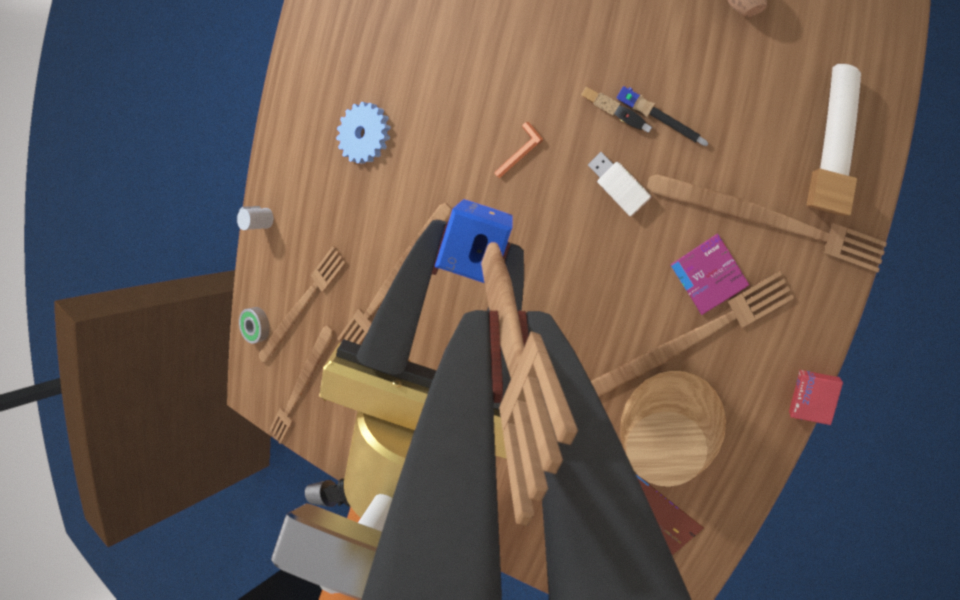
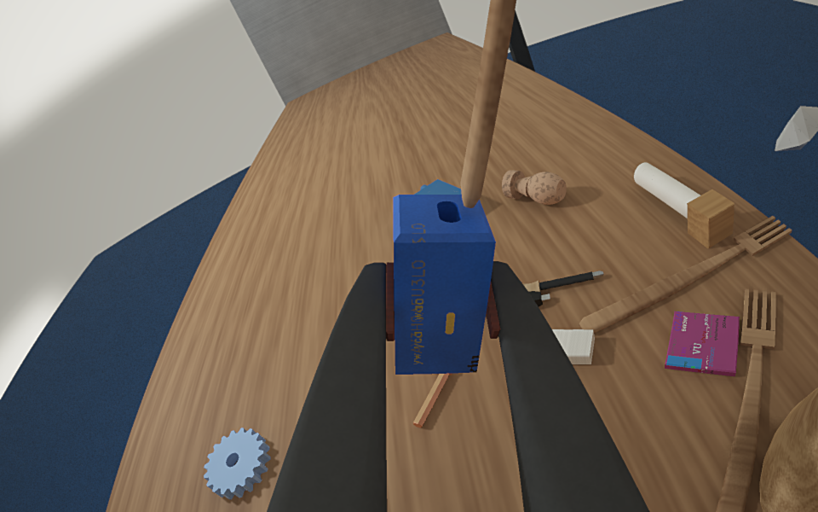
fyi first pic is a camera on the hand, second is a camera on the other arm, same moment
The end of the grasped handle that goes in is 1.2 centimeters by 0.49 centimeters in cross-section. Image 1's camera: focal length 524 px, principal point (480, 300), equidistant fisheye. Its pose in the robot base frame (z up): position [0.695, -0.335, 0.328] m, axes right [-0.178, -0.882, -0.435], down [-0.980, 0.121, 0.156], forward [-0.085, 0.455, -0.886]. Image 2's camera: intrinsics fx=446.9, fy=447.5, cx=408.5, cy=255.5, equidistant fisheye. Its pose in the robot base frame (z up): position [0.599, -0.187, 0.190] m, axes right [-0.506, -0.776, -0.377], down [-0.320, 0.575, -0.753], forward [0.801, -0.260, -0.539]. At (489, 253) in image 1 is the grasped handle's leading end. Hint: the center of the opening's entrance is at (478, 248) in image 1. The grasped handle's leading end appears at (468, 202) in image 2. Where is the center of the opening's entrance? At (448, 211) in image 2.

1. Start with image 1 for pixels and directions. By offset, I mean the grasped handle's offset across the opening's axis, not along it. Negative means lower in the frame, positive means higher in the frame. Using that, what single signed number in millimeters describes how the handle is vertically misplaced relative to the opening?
-1.7 mm
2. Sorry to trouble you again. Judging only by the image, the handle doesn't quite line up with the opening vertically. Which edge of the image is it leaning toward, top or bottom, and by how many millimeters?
Bottom, 1.7 mm
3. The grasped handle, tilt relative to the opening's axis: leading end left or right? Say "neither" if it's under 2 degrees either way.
Left
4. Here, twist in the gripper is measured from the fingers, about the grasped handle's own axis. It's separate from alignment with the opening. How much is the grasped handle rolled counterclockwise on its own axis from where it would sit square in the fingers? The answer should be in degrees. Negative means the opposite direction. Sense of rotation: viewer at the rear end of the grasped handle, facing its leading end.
-18
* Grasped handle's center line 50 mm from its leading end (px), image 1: (497, 286)
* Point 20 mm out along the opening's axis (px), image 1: (475, 257)
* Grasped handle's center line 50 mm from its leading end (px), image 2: (499, 21)
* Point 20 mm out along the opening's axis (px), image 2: (452, 143)
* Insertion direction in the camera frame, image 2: [-0.01, 0.84, 0.54]
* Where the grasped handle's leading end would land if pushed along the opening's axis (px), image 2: (467, 211)
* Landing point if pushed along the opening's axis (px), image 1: (490, 252)
